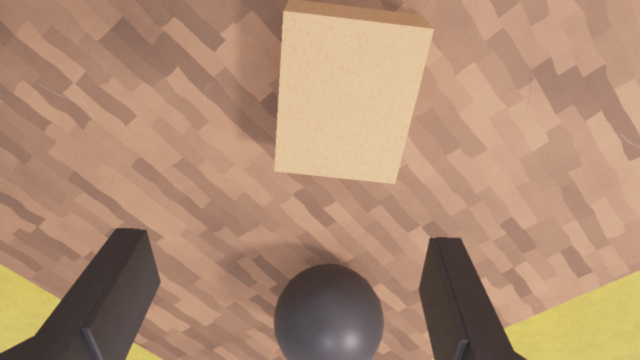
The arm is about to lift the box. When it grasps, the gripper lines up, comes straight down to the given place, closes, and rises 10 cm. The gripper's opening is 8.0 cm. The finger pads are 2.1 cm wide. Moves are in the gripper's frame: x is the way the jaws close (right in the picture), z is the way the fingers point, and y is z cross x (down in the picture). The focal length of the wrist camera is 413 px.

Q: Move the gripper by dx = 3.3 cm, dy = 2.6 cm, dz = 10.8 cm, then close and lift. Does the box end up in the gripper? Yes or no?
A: No

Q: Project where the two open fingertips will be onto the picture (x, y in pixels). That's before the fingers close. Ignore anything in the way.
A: [293, 155] and [438, 159]
